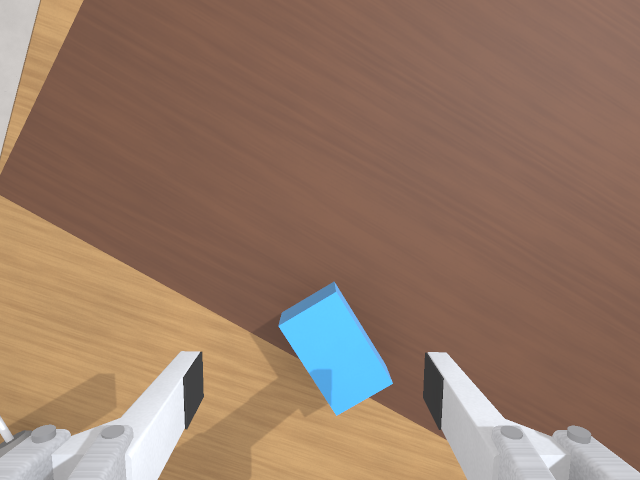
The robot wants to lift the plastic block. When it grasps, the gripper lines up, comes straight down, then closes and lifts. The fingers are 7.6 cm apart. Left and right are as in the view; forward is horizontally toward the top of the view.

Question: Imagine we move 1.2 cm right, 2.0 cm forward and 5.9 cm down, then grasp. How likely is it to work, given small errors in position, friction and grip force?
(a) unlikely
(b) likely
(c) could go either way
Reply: a
